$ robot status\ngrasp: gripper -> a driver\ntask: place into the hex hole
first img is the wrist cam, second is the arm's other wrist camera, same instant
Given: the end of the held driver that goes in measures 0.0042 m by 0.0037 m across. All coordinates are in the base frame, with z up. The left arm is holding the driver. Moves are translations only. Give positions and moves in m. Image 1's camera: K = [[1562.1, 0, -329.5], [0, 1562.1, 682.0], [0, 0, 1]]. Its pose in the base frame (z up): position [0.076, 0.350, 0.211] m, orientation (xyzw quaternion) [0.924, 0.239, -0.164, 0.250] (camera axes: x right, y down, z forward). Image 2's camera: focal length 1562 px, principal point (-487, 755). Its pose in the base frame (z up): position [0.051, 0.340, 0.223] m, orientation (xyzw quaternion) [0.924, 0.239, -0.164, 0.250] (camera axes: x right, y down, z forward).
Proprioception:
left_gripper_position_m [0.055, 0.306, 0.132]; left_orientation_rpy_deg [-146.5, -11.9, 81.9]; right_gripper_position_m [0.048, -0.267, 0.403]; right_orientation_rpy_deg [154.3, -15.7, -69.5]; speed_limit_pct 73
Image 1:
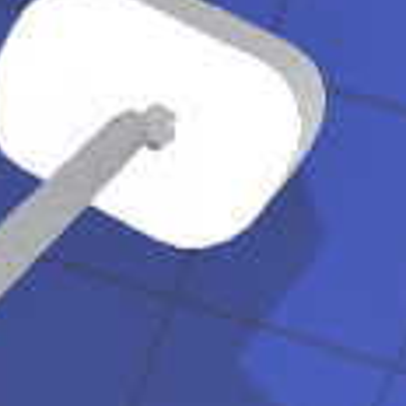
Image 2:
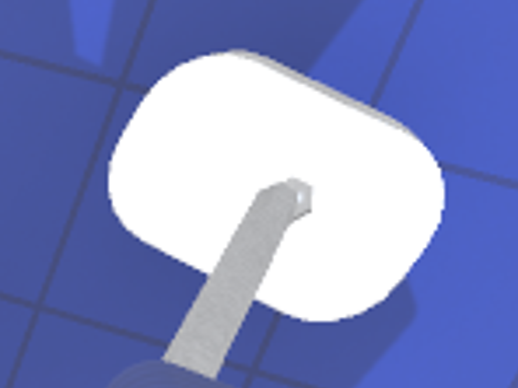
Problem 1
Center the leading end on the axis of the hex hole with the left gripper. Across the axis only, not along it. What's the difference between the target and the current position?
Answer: [0.001, 0.000, 0.000]
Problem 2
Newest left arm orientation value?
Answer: [-146.5, -11.9, 81.9]
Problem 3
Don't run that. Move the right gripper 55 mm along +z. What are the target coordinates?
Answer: [0.048, -0.267, 0.458]
